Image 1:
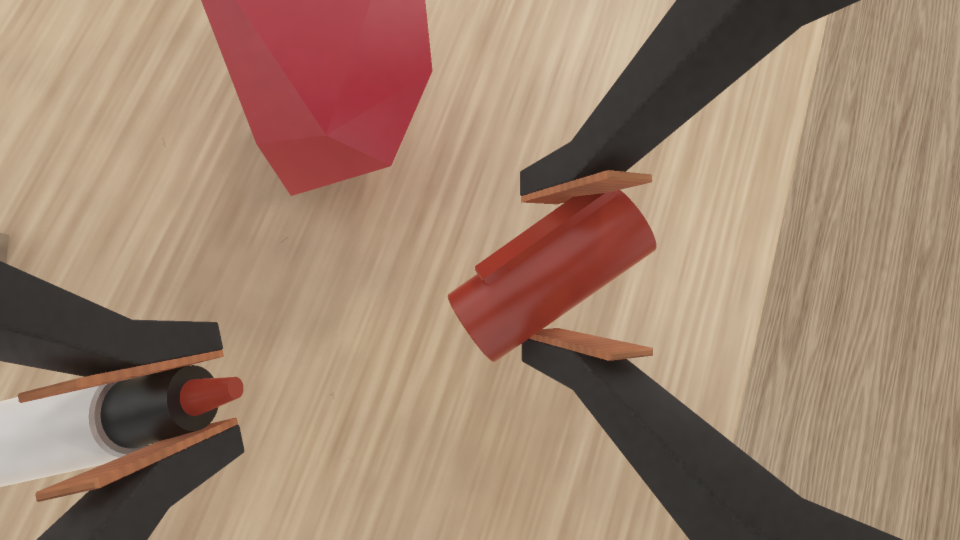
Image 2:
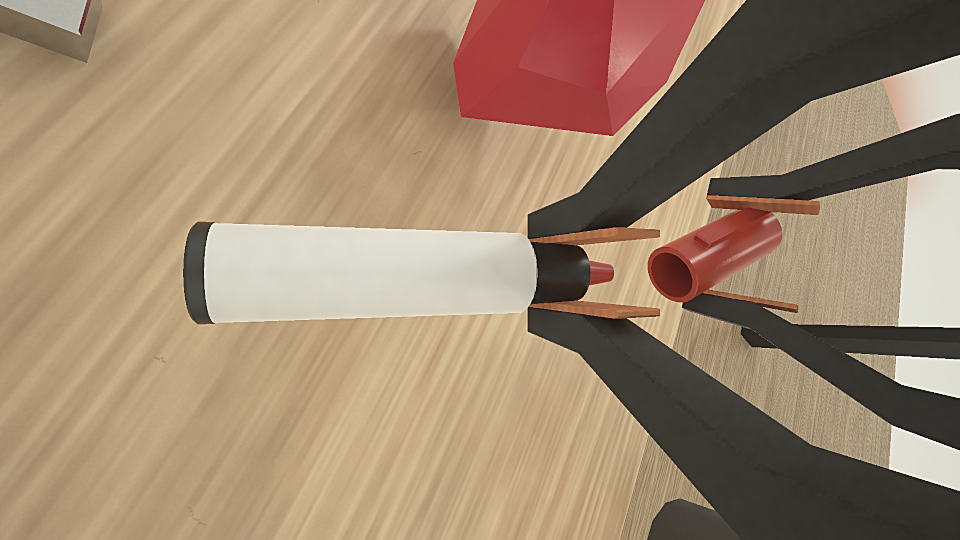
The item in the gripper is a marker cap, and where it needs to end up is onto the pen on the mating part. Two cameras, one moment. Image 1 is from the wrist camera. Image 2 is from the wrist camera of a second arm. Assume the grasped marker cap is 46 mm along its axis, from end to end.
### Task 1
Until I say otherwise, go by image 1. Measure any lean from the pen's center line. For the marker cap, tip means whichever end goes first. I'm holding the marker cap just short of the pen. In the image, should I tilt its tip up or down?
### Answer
Up

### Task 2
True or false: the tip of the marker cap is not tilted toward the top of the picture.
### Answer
True

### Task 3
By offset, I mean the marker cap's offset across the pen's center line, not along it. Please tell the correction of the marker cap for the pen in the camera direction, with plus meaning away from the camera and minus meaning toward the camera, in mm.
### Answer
-26.8 mm

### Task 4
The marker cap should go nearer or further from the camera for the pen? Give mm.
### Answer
Nearer, 26.8 mm.

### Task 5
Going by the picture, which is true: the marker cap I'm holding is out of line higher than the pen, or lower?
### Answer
higher

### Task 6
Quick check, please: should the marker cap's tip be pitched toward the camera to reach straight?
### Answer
No

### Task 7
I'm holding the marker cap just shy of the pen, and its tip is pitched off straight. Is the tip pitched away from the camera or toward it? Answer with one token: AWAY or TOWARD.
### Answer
TOWARD

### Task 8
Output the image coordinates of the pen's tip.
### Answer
x=235, y=387

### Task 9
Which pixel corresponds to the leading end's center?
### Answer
x=470, y=328

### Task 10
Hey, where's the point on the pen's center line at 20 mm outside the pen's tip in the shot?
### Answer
x=325, y=366

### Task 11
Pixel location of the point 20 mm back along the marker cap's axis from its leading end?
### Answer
x=538, y=281

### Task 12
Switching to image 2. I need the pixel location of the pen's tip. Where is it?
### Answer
x=608, y=273

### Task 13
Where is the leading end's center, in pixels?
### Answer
x=670, y=275

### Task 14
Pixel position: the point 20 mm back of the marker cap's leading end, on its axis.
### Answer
x=709, y=254

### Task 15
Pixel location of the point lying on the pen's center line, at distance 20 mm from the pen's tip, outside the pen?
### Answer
x=672, y=273

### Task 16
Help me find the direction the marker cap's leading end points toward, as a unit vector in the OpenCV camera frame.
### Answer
[-0.85, 0.36, -0.39]

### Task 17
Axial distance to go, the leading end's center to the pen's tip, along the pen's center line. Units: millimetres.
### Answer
44.4 mm

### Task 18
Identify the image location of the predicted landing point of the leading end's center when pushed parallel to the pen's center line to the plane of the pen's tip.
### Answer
x=554, y=275

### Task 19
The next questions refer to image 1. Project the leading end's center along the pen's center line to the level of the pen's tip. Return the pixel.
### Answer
x=308, y=367

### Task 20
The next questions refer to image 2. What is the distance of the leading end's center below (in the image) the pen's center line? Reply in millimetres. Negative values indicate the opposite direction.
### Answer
0.7

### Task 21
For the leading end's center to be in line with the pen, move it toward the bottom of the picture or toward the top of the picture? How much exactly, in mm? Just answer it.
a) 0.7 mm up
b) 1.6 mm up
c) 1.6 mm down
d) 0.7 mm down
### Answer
a

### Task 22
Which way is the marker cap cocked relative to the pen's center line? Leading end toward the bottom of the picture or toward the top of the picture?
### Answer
Down

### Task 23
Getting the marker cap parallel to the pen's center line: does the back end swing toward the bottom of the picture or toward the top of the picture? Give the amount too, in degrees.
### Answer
Down, 21 degrees
